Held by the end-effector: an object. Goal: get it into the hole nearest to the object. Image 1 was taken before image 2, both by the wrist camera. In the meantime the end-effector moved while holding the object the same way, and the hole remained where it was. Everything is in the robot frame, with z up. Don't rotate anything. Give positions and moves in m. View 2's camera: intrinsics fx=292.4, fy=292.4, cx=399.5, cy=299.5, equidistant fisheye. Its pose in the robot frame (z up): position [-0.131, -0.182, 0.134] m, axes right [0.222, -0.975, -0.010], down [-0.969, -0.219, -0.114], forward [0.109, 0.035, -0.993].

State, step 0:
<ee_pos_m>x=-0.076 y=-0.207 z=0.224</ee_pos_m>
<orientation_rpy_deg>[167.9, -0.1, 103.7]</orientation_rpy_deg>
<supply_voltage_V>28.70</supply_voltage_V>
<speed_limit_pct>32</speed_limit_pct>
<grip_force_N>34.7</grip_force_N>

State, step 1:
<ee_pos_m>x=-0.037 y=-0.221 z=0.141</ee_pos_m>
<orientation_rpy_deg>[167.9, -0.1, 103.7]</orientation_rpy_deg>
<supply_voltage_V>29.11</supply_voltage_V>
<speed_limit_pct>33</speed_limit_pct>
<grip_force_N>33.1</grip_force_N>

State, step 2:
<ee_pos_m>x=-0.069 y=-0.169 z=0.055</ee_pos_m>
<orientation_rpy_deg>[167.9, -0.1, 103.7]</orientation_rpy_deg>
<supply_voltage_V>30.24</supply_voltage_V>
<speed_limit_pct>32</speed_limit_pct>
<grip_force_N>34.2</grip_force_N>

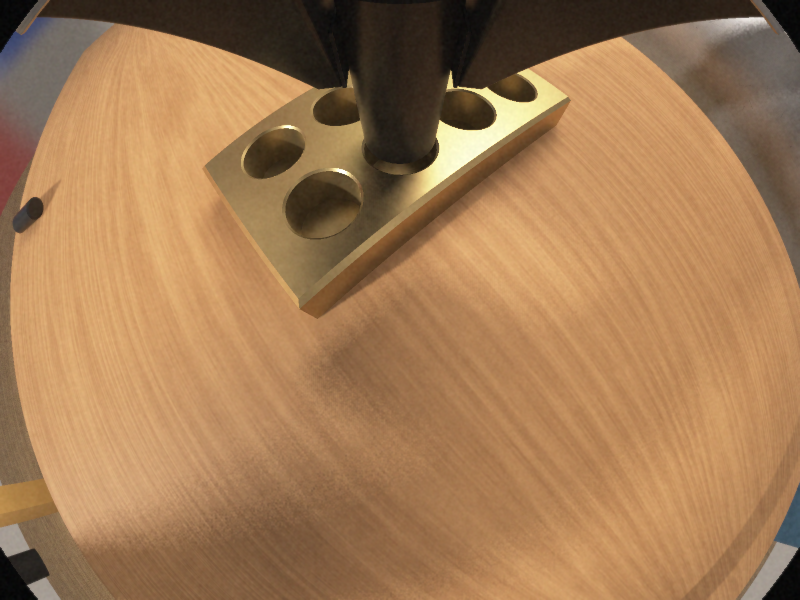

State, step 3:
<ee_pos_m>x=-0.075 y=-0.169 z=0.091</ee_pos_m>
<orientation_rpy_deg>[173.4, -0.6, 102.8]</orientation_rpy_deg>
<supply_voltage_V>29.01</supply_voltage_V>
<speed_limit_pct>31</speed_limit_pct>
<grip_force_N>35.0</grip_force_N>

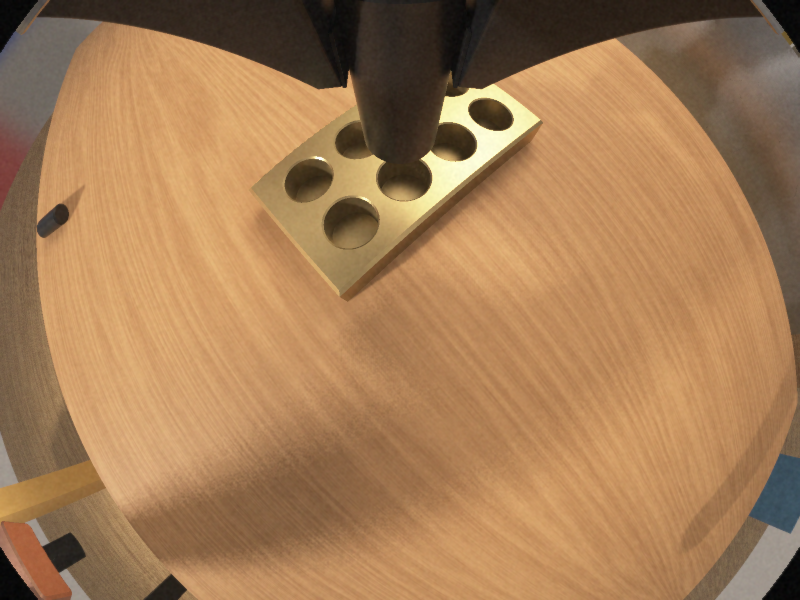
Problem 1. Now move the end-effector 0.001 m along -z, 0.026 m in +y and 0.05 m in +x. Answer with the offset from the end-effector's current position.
x=0.050 y=0.026 z=-0.001
